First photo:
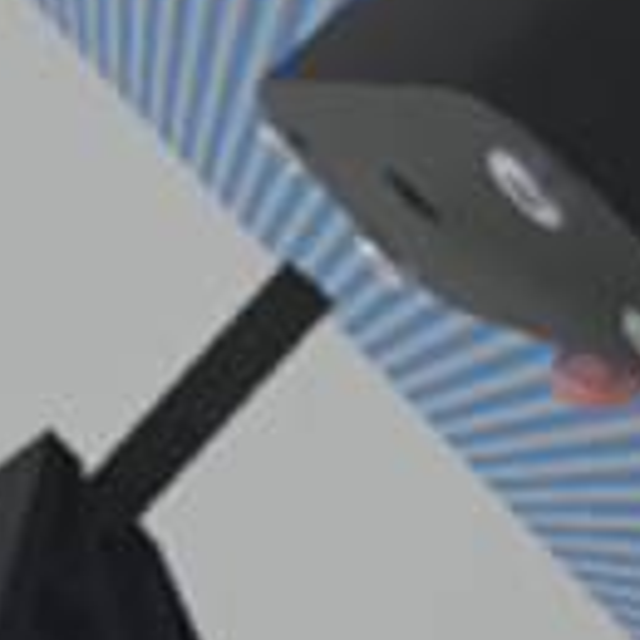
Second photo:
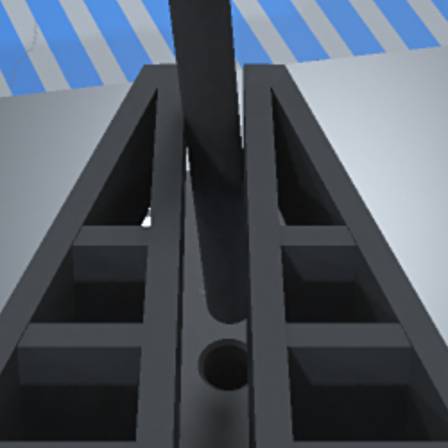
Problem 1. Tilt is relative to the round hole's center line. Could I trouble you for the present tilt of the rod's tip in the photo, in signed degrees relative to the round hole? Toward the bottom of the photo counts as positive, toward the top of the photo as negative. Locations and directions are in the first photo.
-5°

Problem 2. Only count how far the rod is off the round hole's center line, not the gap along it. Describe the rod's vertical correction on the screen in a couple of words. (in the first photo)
Move it down

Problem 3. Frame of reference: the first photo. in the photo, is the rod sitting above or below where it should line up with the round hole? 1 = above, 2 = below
1

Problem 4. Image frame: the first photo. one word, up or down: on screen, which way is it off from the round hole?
up

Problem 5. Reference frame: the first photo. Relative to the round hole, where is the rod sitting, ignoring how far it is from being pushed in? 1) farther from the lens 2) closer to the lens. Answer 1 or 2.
1

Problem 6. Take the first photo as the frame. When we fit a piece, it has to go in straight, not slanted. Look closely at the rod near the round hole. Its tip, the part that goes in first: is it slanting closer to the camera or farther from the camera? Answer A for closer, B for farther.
B
